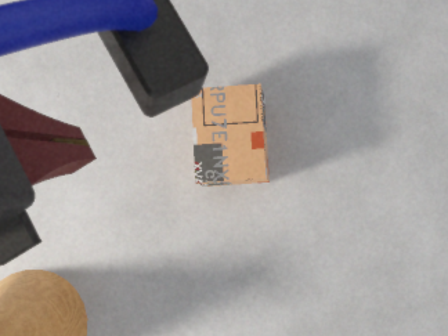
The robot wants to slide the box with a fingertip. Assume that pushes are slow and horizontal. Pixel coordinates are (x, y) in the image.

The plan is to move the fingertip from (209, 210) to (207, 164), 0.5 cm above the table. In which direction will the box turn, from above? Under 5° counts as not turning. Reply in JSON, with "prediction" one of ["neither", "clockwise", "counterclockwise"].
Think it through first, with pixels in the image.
In the image, it goes mostly up.
The center of mass is at (231, 137). Projected to the push's height, it's at (234, 140).
The push's line passes left of the center of mass.
Pushing up, left of the center of mass, turns it clockwise.
Answer: {"prediction": "clockwise"}
